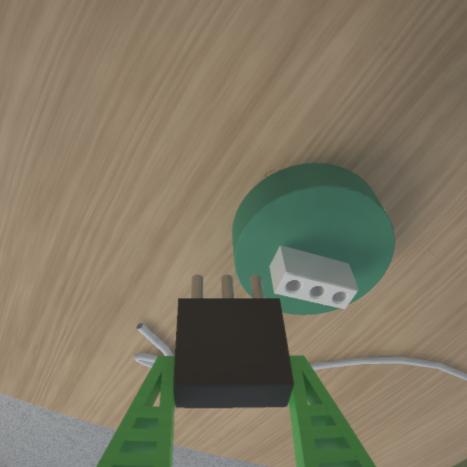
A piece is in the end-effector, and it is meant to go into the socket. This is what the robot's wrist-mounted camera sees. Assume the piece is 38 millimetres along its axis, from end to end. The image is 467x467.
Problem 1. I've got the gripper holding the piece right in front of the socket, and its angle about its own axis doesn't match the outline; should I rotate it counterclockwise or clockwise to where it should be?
Rotate it 16° clockwise.

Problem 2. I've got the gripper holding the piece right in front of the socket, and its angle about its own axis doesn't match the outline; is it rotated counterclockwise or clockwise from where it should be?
It's rotated 16° counterclockwise from where it should be.
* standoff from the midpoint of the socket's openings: 3.6 mm

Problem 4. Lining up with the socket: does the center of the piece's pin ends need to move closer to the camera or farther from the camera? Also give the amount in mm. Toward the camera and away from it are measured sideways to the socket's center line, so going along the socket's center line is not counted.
farther, 15.0 mm

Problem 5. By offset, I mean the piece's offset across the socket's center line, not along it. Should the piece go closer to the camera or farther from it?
Farther

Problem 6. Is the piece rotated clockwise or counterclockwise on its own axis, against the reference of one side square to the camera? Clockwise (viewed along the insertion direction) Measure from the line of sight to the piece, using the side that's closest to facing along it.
clockwise
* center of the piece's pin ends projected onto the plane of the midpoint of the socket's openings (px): (226, 270)
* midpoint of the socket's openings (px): (317, 292)

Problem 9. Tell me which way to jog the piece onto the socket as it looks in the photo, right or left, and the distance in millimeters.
Right, 24.8 millimeters
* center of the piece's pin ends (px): (226, 278)
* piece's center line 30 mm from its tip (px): (231, 368)
